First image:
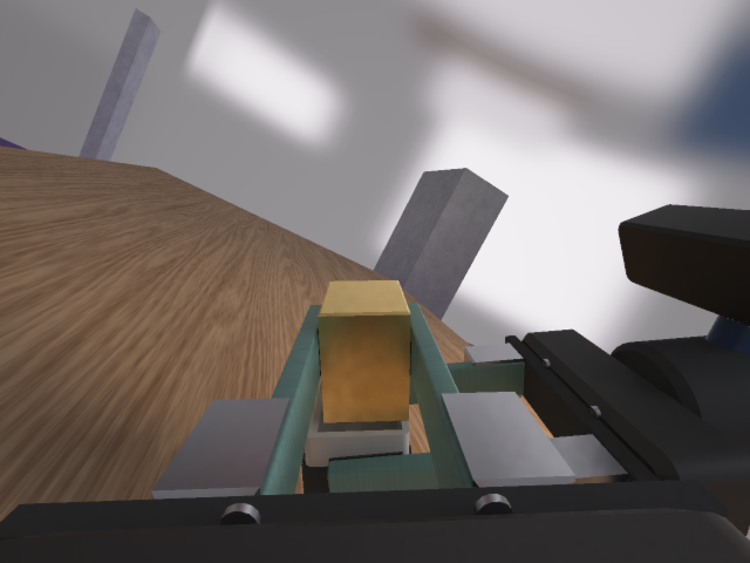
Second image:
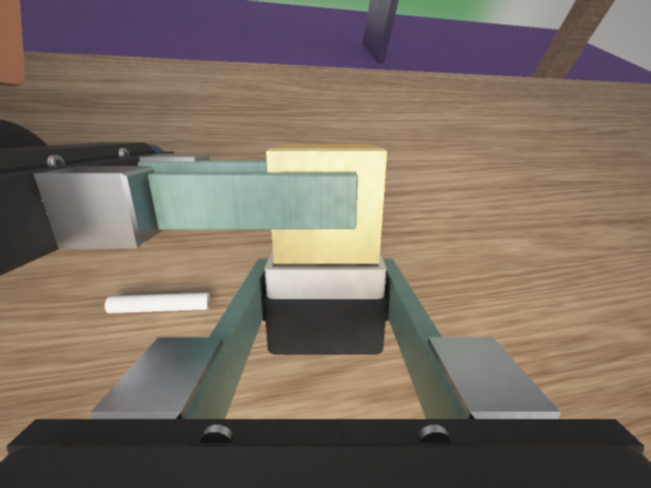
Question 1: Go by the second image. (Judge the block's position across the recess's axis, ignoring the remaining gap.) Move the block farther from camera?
Yes
